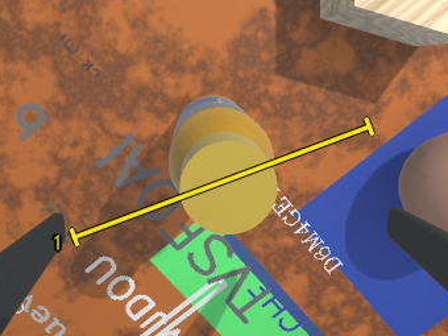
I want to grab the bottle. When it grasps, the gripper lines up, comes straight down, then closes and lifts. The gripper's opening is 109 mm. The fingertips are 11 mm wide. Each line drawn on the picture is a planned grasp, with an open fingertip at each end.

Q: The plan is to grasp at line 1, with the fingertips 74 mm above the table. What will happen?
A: It's held firmly, and lifts cleanly.
